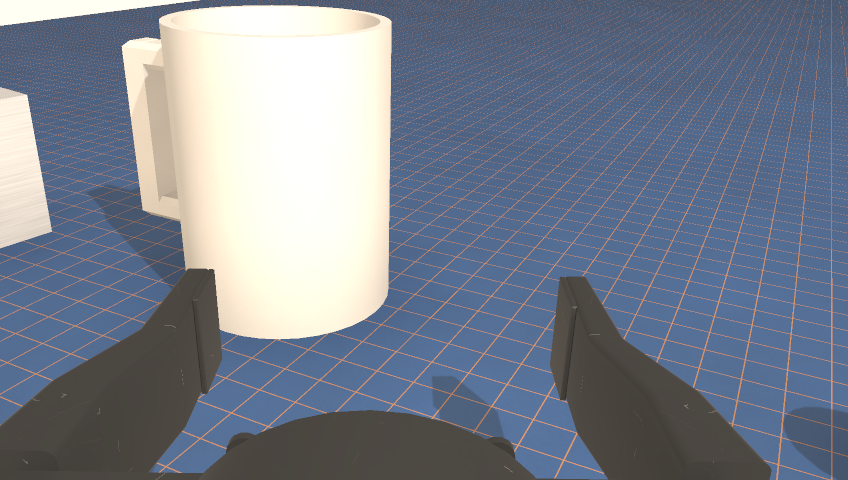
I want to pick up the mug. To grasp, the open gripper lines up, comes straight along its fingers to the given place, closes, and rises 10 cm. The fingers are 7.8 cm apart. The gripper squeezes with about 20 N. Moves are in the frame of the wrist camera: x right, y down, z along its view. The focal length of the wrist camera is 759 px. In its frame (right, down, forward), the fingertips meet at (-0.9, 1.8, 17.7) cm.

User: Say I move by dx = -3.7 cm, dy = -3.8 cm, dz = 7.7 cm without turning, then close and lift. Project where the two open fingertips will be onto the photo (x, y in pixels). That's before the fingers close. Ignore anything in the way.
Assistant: (170, 177) and (404, 183)

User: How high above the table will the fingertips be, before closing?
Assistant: 4.5 cm

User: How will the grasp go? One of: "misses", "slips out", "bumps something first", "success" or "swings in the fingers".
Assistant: success

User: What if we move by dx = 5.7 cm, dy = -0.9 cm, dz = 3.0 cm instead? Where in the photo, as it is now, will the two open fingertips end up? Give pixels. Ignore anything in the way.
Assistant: (460, 272) and (746, 278)

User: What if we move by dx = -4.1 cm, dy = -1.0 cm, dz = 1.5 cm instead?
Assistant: (72, 268) and (383, 274)
